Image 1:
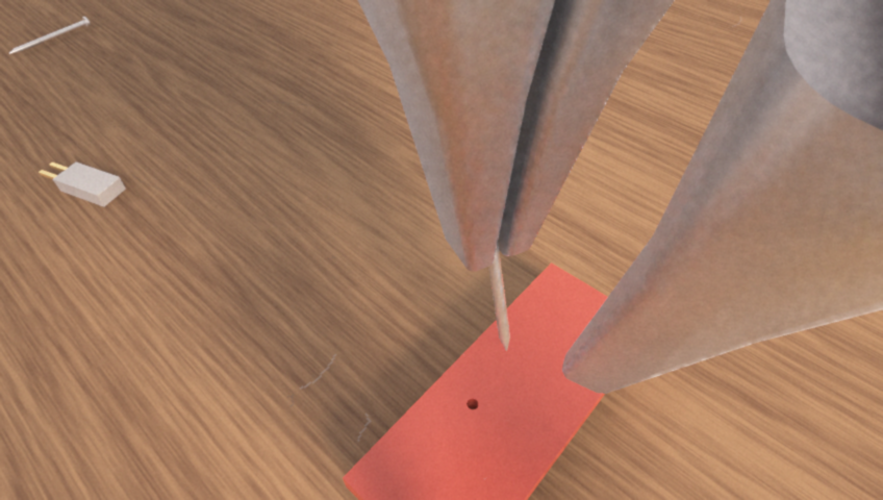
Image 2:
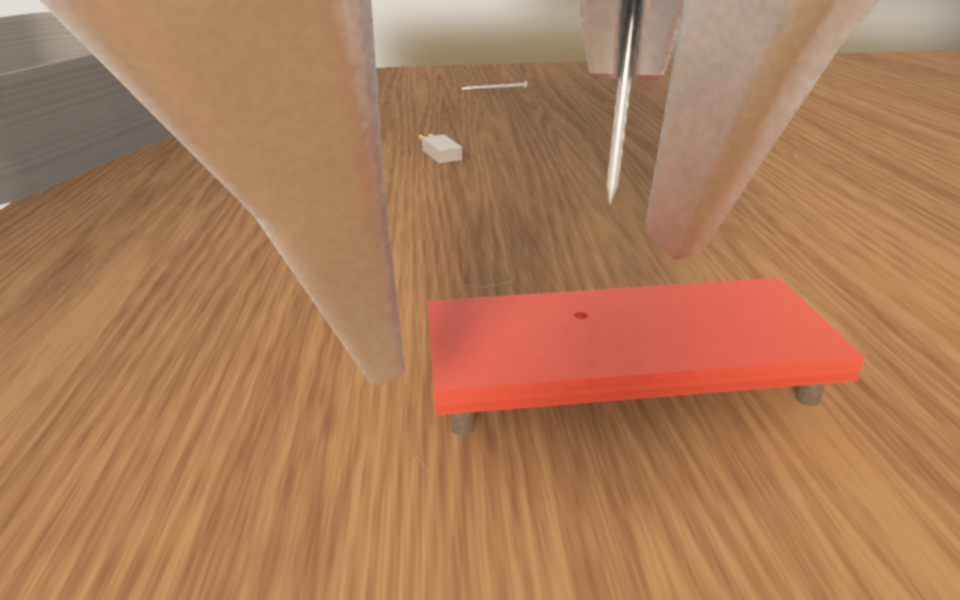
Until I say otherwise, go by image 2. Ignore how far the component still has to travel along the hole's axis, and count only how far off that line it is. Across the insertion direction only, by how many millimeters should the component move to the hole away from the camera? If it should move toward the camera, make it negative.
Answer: +4.5 mm

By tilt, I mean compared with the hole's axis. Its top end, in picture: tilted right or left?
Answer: right

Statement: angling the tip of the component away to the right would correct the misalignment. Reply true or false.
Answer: true

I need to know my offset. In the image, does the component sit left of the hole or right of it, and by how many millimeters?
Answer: Right of it, 4.1 mm

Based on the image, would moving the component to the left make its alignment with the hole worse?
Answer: No

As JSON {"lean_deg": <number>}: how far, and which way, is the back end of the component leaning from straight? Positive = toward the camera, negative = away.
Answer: {"lean_deg": -22}

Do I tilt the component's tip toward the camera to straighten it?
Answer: No.
